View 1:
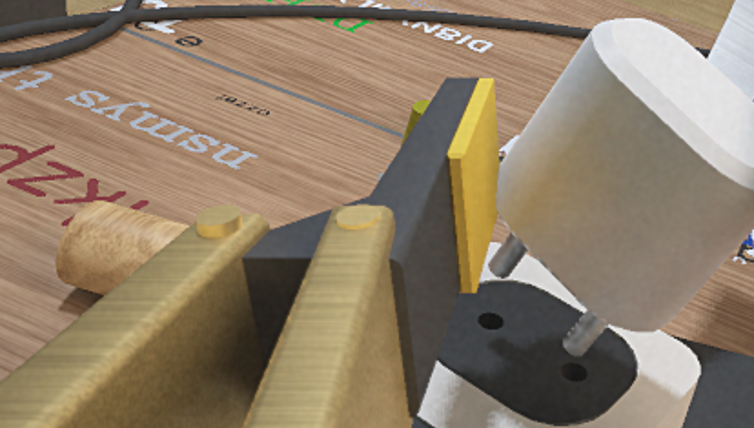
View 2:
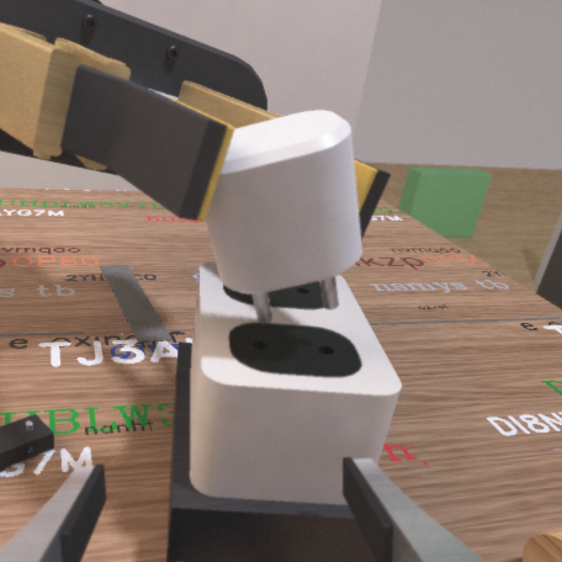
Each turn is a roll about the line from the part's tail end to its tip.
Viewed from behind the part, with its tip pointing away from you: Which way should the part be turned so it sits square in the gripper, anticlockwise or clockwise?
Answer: anticlockwise
